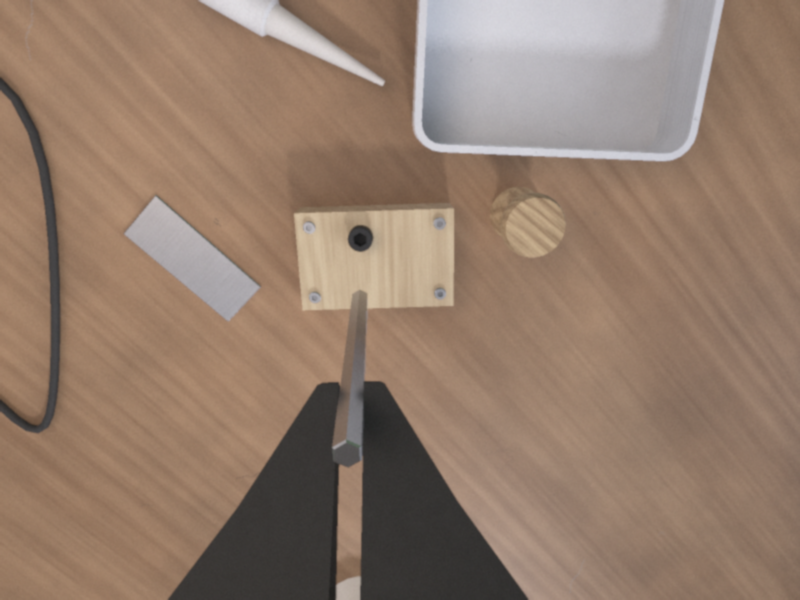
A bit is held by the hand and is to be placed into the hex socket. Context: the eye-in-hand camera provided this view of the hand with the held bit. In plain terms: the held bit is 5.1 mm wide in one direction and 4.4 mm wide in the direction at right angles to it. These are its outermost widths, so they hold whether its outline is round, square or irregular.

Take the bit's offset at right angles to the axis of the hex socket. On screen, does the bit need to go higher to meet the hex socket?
Yes
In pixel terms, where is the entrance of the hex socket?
(360, 239)
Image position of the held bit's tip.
(360, 297)
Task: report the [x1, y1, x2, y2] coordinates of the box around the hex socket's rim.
[353, 233, 366, 246]
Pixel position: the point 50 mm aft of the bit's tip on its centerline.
(353, 372)
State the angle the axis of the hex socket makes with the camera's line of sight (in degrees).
12°
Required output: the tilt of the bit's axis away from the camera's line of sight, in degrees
18°
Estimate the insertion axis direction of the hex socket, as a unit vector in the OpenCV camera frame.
[0.00, -0.31, 0.95]
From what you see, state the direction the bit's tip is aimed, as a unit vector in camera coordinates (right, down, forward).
[-0.05, -0.31, 0.95]
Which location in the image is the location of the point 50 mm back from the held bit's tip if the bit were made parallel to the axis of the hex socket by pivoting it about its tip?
(343, 372)
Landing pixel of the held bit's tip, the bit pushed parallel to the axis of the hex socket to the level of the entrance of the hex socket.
(368, 257)
